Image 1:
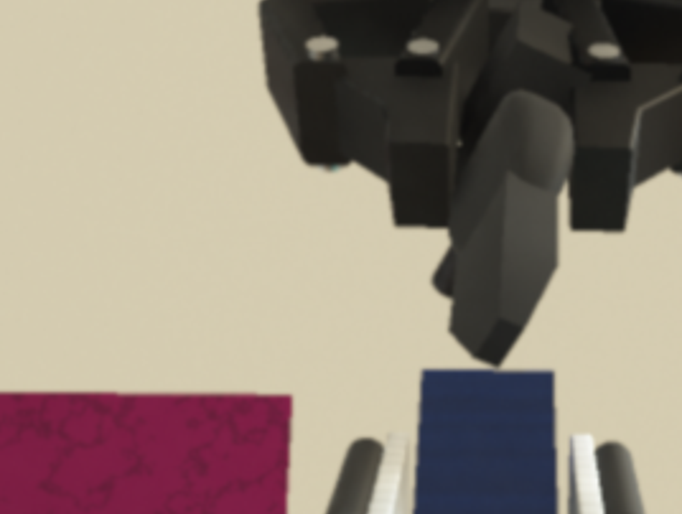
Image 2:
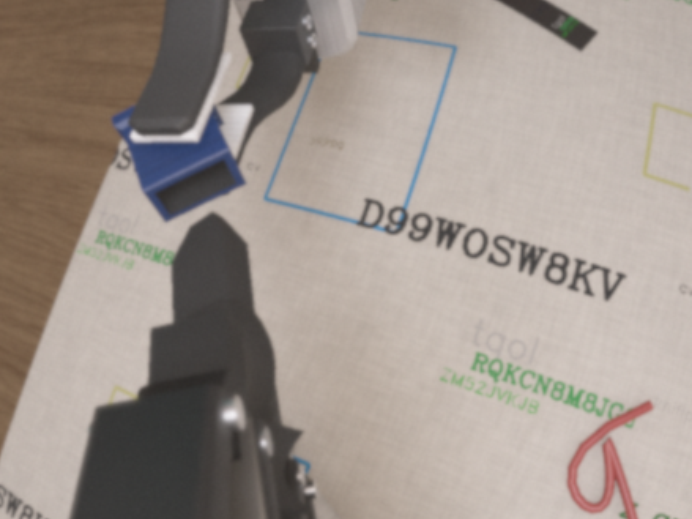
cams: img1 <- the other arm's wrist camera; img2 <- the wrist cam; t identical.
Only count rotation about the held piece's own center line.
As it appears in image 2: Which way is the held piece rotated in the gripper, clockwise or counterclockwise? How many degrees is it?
counterclockwise, 25.7°

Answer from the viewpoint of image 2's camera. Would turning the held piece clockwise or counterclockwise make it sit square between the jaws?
clockwise

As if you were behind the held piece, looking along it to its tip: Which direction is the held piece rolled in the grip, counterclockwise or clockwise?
counterclockwise

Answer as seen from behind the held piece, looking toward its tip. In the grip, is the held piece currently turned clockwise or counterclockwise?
counterclockwise

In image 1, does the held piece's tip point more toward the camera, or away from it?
toward
